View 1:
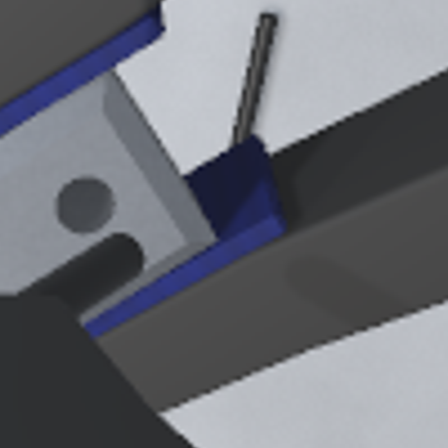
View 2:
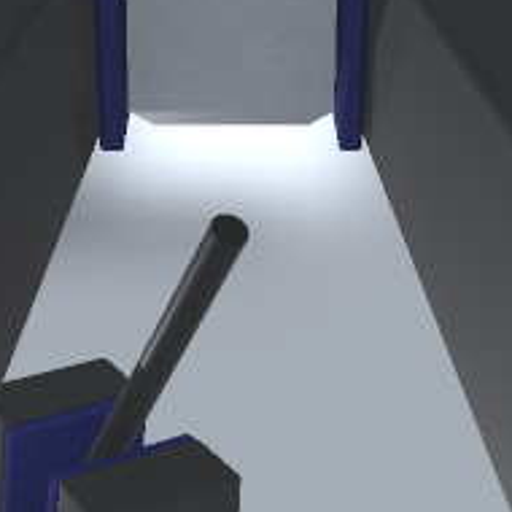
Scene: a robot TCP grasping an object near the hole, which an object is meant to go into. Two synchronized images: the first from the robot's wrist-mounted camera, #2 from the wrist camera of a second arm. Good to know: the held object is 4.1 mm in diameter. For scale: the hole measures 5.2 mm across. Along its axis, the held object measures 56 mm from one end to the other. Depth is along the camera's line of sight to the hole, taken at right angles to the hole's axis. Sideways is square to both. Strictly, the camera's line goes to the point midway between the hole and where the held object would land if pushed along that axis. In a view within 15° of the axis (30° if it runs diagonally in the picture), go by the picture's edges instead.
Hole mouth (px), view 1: (85, 205)
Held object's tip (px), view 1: (121, 257)
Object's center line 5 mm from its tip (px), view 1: (95, 274)
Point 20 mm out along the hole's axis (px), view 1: (118, 291)
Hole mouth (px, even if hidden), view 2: (222, 106)
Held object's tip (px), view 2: (230, 230)
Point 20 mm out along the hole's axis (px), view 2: (222, 293)
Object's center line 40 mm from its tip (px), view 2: (118, 433)
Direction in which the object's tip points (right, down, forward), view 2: [0.33, -0.74, -0.59]
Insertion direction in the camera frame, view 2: [0.00, -0.97, -0.23]
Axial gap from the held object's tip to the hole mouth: 13 mm
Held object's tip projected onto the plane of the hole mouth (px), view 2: (230, 109)
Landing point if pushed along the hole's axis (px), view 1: (100, 205)

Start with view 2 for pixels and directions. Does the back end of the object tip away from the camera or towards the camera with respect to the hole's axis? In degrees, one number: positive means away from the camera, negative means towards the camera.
26

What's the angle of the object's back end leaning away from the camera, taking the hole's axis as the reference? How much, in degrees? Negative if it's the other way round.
26

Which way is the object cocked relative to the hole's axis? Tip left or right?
Right

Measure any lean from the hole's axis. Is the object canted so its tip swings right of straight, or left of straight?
Right

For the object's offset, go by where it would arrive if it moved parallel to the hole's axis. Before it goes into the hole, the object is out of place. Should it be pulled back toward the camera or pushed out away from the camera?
Pushed out

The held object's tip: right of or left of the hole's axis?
Right

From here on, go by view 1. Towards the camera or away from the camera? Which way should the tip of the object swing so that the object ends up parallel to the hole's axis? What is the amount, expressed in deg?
Towards, 16°
